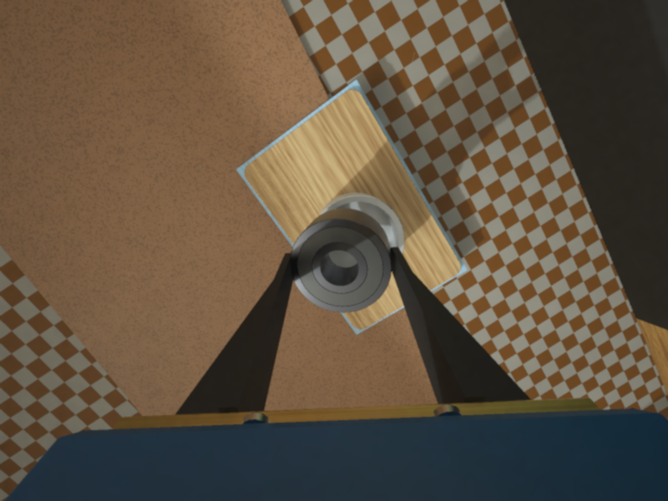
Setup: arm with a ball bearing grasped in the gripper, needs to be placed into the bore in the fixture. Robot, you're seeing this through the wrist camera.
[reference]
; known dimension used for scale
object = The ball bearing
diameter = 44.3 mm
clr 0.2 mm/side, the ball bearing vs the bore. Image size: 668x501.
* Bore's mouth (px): (357, 243)
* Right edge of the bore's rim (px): (398, 243)
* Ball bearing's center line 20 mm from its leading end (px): (339, 268)
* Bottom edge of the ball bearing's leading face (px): (345, 291)
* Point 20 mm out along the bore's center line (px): (360, 252)
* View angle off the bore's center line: 14 degrees
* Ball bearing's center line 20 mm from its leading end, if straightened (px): (346, 264)
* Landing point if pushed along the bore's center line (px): (344, 245)
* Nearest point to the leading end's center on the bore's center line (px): (359, 249)
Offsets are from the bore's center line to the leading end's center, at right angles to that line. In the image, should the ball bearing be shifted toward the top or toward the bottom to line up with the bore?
Toward the top
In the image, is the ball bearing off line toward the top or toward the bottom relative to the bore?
Toward the bottom
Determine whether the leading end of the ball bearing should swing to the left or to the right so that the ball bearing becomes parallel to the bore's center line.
Left
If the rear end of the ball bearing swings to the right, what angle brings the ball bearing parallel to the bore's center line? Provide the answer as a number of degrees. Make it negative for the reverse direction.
+8
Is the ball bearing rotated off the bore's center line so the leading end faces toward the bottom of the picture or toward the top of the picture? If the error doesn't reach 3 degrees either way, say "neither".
Up
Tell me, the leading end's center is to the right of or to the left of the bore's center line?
Left
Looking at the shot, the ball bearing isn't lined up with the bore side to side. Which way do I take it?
Right
